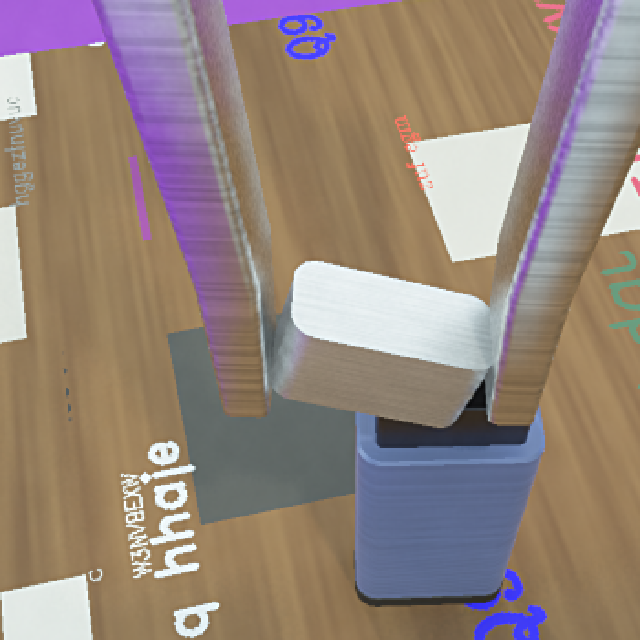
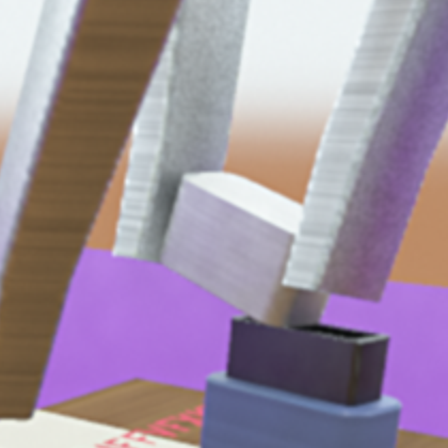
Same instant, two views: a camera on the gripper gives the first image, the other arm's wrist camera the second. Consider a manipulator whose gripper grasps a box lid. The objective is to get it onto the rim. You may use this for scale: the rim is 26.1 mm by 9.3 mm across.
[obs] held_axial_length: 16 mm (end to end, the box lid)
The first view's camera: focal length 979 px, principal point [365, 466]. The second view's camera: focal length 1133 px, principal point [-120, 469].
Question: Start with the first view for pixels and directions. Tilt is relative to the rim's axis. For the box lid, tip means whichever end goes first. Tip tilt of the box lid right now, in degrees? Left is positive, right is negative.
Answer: +16°
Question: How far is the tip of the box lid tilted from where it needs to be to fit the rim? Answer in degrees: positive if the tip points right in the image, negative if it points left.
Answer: -16°
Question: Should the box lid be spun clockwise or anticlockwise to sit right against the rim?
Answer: anticlockwise
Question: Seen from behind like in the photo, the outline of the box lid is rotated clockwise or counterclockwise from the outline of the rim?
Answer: clockwise
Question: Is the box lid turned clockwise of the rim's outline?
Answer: Yes.
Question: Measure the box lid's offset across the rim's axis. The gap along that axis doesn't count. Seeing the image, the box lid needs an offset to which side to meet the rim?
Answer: The right
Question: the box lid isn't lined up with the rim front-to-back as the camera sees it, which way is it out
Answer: forward, toward the camera
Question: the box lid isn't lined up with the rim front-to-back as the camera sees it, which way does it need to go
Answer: back, away from the camera
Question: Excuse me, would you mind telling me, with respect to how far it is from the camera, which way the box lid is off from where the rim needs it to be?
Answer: Too near the camera
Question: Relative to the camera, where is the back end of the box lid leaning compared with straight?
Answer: Away from the camera
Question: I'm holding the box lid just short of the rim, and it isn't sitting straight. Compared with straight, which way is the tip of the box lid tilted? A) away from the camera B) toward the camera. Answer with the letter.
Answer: B
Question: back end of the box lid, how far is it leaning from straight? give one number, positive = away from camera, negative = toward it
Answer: +2°
